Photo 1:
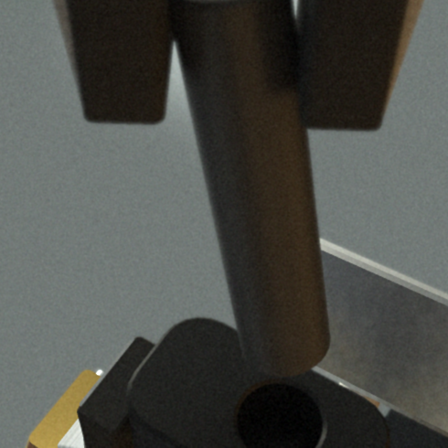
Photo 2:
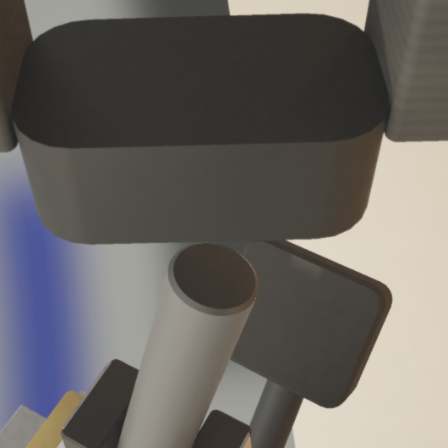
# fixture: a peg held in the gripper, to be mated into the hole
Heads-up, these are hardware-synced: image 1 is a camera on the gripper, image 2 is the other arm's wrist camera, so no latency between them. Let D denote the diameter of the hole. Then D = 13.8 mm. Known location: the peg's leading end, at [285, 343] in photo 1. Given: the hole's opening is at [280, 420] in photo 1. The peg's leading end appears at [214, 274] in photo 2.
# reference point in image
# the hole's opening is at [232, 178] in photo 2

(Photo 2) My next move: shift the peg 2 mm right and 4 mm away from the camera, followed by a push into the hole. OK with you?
No. Tilt the peg's rear end 13° right and 4° away from the camera, pivoting on its tip. Then make that move, and guide it straight in.
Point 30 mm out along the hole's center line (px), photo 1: [295, 315]
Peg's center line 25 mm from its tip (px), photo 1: [265, 216]
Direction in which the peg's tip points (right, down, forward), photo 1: [0.15, 0.78, 0.61]
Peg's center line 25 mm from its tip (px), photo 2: [181, 370]
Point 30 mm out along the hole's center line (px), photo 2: [229, 308]
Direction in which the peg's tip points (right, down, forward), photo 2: [0.20, -0.69, -0.69]
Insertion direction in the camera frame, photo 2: [-0.03, -0.67, -0.74]
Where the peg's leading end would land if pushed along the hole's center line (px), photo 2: [214, 201]
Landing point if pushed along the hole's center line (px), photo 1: [278, 393]
